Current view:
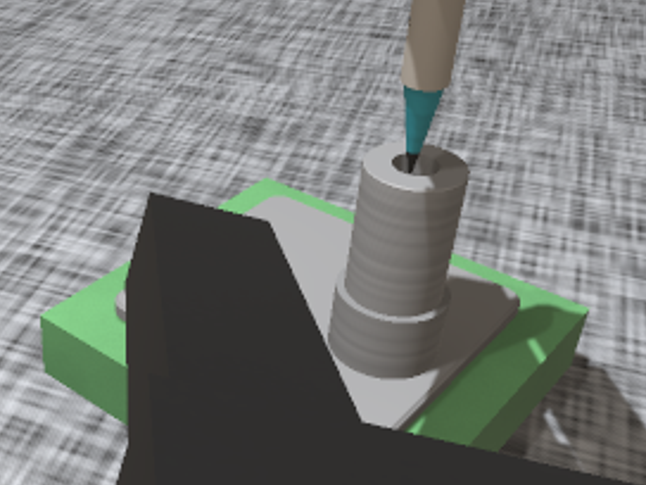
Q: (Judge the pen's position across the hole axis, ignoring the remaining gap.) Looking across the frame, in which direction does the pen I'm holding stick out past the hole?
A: To the left.
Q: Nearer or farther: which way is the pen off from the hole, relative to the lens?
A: Nearer
